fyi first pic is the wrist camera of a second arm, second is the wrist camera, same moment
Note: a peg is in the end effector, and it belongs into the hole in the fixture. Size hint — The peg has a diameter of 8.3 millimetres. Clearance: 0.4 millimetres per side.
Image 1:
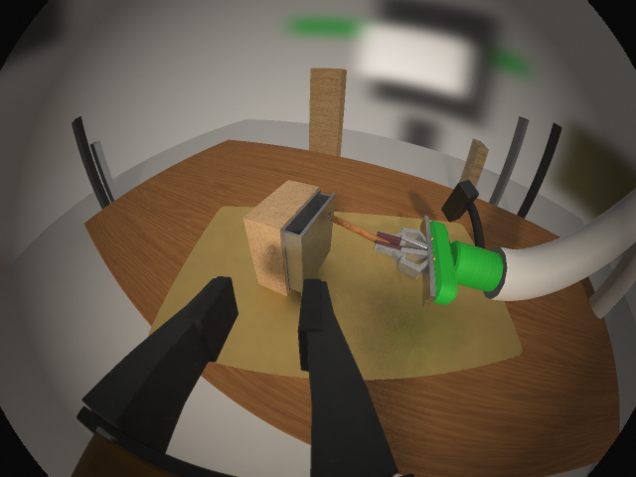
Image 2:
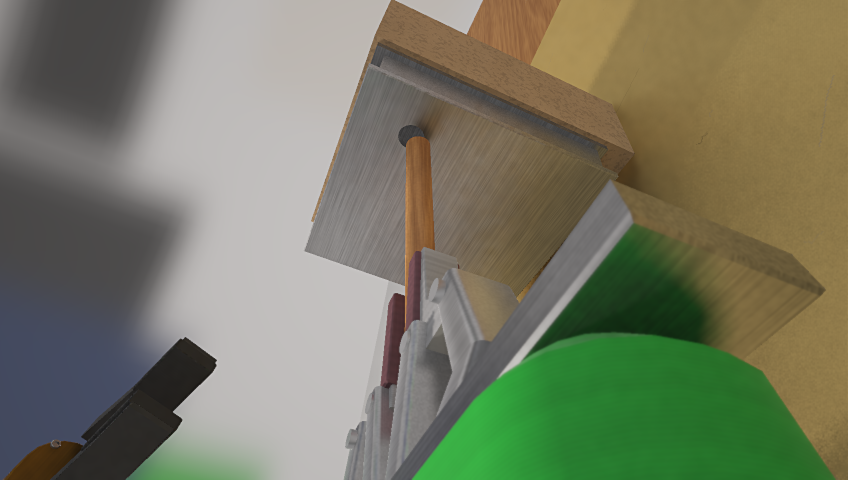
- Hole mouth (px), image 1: [329, 215]
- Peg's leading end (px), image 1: [331, 218]
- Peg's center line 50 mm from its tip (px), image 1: [370, 236]
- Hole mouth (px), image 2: [411, 137]
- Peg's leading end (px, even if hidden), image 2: [418, 145]
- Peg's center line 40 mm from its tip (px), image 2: [419, 231]
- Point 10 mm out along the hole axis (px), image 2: [408, 152]
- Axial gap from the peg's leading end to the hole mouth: 3.5 mm
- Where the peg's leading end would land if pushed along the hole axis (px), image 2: [419, 140]
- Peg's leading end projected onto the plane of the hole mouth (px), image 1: [329, 217]

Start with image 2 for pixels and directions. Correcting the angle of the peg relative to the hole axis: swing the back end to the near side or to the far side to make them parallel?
Near side

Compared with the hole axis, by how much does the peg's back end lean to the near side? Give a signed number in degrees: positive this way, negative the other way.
-6

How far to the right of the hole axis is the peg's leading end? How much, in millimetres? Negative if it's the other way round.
+2.9

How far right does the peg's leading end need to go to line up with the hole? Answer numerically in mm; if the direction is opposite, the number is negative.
-2.9

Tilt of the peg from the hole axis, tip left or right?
Left

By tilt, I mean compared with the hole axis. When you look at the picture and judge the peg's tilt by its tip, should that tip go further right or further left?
The tip should go further right.

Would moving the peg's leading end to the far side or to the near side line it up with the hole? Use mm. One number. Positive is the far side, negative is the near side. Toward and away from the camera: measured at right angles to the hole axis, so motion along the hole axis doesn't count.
-0.6

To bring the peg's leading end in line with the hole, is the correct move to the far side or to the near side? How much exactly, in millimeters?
Near side, 0.6 mm

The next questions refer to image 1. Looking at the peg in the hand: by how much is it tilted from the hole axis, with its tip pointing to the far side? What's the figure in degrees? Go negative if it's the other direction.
-1
